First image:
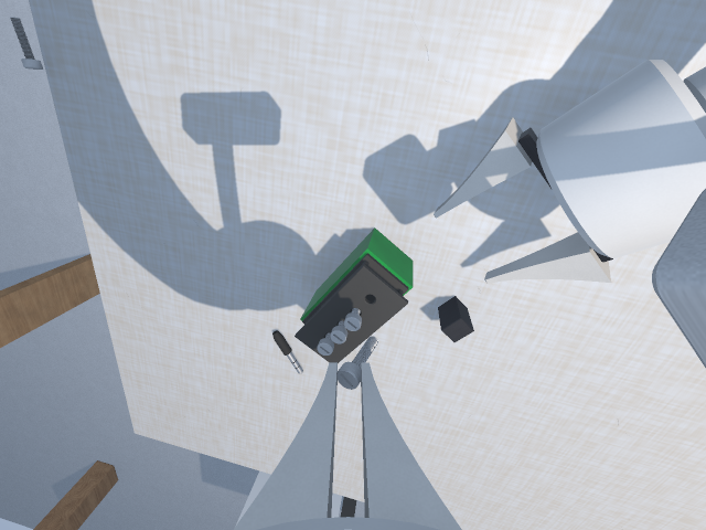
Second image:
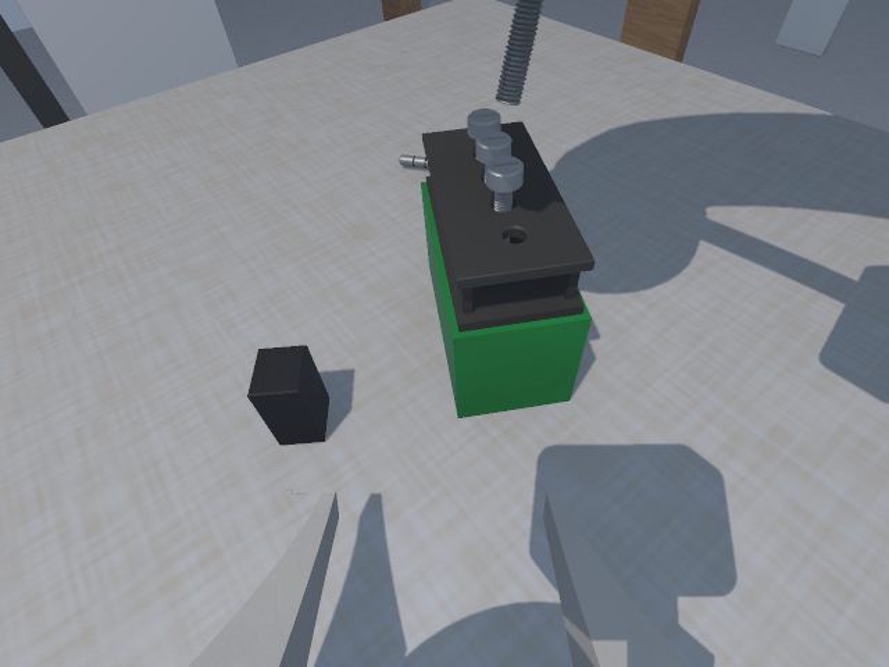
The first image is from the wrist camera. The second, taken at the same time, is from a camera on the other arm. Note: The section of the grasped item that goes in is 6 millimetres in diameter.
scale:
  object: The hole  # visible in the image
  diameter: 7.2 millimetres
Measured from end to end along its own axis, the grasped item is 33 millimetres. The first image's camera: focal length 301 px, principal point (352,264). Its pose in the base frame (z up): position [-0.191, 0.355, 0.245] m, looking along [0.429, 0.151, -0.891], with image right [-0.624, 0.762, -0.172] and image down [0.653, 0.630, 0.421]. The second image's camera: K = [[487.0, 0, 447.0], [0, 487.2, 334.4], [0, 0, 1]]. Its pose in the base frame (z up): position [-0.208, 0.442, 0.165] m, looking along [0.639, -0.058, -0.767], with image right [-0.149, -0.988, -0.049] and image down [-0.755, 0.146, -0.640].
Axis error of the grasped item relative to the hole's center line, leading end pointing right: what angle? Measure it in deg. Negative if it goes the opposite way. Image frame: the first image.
16
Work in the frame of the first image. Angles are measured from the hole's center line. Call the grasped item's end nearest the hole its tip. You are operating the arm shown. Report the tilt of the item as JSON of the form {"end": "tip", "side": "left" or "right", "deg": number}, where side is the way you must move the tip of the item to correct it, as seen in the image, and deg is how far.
{"end": "tip", "side": "left", "deg": 16}
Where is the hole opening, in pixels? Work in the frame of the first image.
(370,299)
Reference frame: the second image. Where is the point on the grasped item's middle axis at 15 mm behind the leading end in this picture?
(524,24)
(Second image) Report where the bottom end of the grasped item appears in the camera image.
(507,101)
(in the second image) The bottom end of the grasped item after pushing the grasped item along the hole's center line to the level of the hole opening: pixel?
(501,246)
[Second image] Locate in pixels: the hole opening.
(514,234)
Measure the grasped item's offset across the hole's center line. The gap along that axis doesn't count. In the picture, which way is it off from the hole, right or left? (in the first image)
right
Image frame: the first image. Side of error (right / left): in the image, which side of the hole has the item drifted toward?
Right
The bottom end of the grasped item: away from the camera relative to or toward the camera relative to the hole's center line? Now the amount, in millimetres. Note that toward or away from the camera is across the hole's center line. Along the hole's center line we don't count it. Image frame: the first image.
toward, 1.2 mm
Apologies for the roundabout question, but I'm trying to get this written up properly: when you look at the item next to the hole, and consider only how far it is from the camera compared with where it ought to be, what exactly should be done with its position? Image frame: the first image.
Move it farther from the camera
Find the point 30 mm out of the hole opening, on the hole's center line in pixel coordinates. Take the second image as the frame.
(521,139)
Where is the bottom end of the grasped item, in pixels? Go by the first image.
(373,340)
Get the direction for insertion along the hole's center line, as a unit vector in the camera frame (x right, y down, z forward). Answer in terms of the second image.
[0.05, 0.64, 0.77]
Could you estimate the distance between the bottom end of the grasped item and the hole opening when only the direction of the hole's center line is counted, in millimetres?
42.2 mm
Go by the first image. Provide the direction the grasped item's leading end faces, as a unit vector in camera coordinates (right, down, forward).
[0.43, -0.35, 0.83]
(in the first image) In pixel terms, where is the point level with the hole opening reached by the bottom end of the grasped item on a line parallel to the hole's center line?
(380,300)
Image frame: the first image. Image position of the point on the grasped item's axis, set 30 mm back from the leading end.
(349,376)
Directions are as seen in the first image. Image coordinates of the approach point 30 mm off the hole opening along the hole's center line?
(363,326)
